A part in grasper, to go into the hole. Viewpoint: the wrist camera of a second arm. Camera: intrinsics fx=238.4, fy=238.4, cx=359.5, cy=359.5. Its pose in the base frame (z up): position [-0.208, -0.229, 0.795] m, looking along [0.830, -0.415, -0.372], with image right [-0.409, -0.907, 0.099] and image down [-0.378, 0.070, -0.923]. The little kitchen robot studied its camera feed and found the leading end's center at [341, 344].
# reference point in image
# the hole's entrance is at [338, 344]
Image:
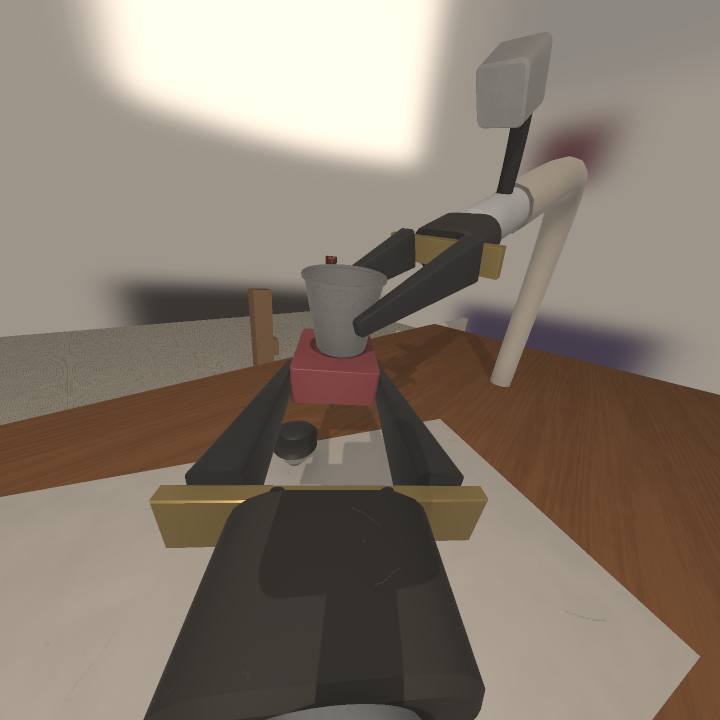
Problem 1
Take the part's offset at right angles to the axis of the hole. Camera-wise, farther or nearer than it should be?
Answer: Nearer
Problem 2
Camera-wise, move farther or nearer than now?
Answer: Farther
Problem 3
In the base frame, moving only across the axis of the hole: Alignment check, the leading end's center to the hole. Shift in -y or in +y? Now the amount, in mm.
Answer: +y, 0.2 mm
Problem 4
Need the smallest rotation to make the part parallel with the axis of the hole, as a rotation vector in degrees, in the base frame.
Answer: [3, 3, 0]
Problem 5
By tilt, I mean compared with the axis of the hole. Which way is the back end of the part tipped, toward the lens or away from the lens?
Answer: Toward the lens
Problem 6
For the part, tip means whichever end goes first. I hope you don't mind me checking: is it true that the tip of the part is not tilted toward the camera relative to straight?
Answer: Yes
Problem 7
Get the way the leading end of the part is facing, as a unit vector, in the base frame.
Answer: [0.17, -0.09, -0.98]
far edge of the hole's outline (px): [340, 333]
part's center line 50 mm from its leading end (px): [344, 276]
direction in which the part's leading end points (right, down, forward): [-0.09, 0.83, 0.54]
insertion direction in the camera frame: [-0.12, 0.87, 0.48]
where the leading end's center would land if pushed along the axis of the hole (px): [340, 346]
